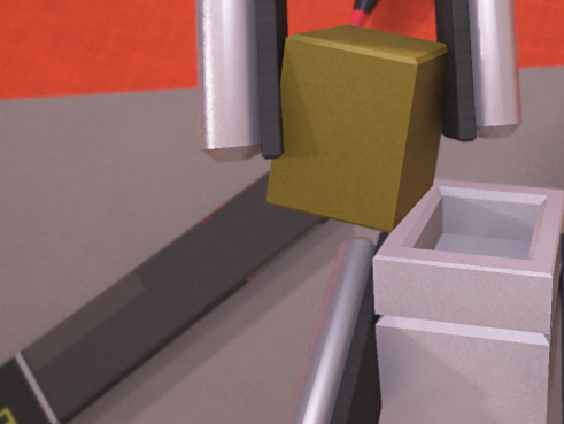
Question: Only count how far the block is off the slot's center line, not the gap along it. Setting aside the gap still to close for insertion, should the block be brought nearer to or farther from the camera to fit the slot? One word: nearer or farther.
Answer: farther

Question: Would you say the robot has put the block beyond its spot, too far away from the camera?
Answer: No

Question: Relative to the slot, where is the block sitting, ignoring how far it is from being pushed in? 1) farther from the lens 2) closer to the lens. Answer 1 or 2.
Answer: 2

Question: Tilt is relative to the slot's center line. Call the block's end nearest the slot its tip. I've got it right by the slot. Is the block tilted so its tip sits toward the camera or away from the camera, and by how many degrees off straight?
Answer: Tip toward the camera, 4°

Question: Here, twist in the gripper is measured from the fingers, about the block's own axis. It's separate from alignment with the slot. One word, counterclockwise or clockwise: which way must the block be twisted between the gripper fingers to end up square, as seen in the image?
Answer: counterclockwise

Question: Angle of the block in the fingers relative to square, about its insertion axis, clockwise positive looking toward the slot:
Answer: +26°

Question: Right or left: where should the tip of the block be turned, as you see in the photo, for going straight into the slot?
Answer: right

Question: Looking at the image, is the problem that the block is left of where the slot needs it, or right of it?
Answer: It's left of it.

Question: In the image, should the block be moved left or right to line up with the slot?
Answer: Right
